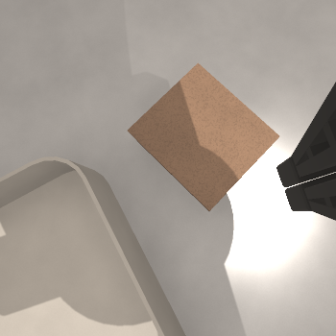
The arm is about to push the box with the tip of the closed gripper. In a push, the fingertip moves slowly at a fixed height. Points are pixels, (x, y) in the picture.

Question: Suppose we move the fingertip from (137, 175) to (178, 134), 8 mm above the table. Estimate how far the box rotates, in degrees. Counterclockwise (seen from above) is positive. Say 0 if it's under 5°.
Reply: -31
